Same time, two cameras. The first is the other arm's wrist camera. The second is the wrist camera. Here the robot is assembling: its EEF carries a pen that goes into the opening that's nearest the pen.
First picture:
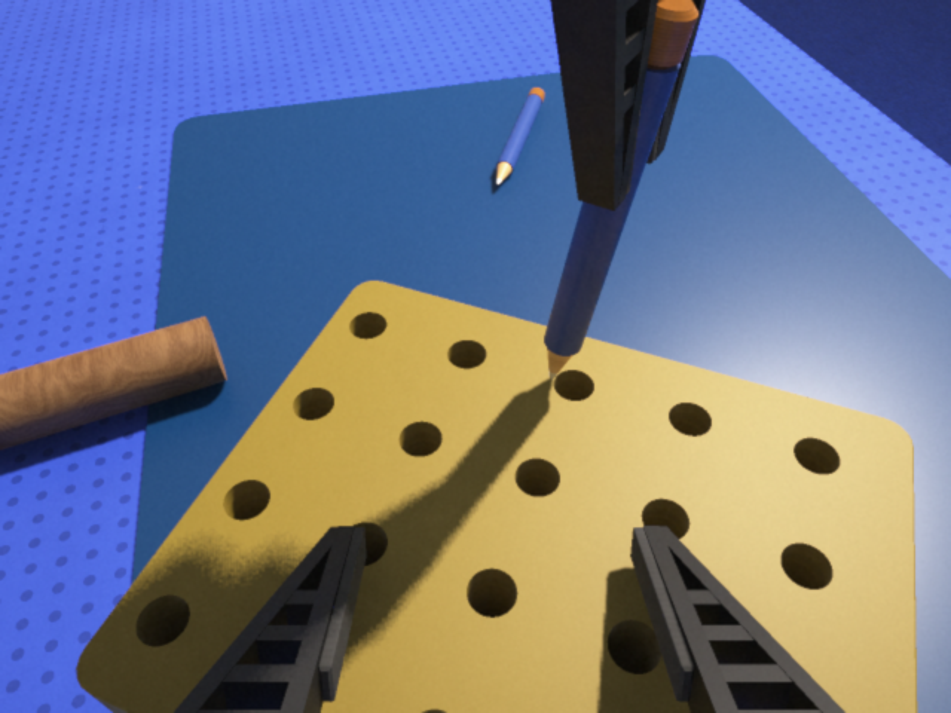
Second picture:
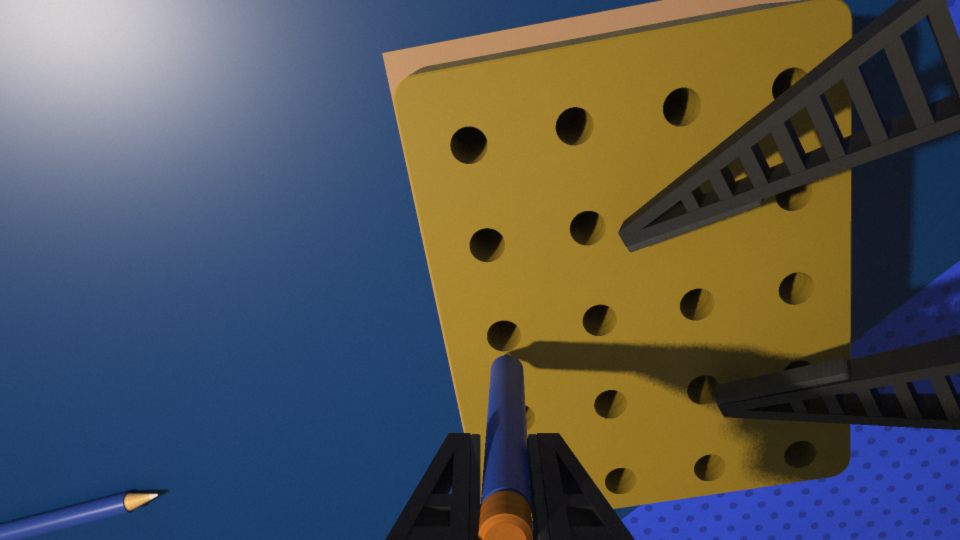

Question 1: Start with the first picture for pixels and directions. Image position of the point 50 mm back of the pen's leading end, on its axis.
(605, 206)
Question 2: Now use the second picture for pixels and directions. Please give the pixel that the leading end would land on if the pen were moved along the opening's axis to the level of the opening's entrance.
(507, 353)
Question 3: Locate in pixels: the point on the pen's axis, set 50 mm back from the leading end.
(506, 434)
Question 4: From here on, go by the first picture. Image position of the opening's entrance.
(573, 385)
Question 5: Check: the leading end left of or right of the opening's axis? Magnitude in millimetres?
left, 5.4 mm
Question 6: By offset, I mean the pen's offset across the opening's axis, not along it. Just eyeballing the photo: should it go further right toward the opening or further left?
It should go further right.
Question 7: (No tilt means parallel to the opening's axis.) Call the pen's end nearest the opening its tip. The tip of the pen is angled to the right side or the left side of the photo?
It is angled to the left side.
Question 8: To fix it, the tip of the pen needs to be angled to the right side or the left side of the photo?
It needs to be angled to the right side.
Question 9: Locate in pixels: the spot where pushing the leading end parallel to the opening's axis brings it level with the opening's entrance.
(551, 378)
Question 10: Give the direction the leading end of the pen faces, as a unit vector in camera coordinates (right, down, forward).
[-0.12, 0.65, 0.75]
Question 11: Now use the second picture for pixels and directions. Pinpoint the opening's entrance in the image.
(503, 336)
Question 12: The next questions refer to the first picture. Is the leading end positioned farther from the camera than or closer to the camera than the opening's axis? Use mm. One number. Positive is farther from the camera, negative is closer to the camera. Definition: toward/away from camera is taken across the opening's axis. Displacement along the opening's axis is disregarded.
1.1
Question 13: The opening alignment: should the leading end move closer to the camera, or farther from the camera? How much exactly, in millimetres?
closer, 1.1 mm
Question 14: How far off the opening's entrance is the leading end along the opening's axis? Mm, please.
0.2 mm
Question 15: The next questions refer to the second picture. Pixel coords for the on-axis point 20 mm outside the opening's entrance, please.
(506, 369)
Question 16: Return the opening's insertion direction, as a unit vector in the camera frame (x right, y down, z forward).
[0.00, -0.33, 0.94]
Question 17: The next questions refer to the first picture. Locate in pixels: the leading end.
(551, 378)
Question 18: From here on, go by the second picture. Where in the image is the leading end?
(507, 353)
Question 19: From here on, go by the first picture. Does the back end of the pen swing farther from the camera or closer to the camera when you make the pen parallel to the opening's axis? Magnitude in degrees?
farther, 0.2°
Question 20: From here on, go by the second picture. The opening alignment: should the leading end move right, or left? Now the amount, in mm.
left, 0.5 mm
